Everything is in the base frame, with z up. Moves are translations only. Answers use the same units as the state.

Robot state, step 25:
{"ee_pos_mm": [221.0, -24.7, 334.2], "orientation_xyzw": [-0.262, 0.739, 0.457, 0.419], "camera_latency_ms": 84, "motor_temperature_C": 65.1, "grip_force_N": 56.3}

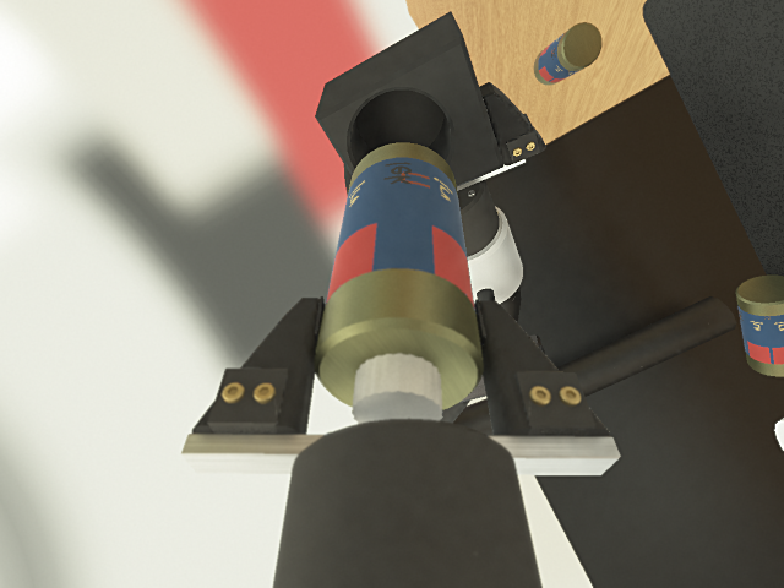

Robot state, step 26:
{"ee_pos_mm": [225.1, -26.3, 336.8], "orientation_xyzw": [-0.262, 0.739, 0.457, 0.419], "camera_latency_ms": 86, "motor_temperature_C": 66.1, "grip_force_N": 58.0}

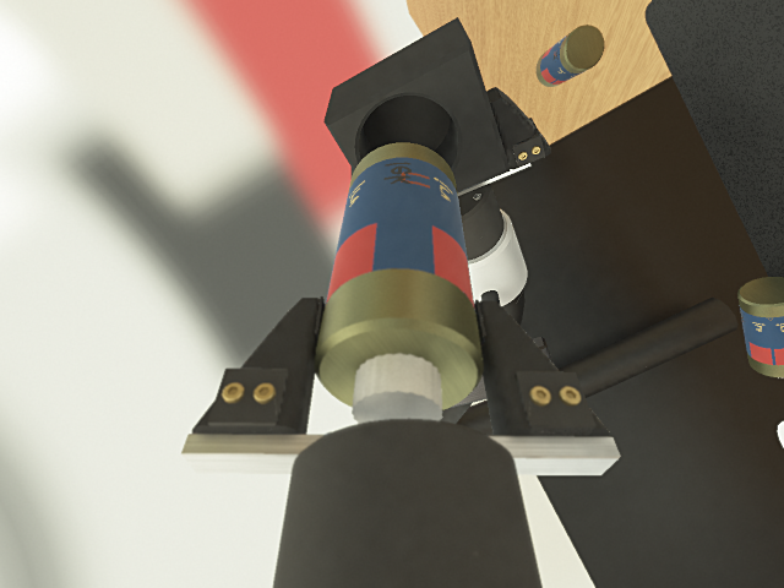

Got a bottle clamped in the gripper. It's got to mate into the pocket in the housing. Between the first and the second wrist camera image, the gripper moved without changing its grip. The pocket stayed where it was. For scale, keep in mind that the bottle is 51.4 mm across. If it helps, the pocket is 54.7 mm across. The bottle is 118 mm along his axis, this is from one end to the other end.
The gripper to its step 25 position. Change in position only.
[-4.1, 1.6, -2.6]

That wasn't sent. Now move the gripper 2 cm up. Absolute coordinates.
[225.1, -26.3, 356.8]
